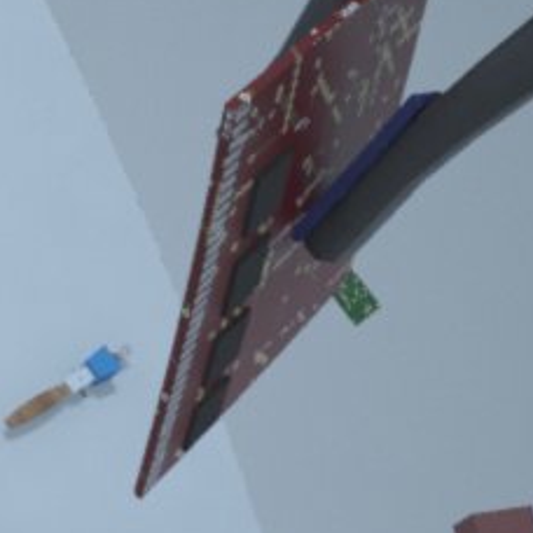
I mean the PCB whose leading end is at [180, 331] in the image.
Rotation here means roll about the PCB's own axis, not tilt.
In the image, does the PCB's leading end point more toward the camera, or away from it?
Toward
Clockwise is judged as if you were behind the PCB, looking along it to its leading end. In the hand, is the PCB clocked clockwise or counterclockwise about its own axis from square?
Clockwise
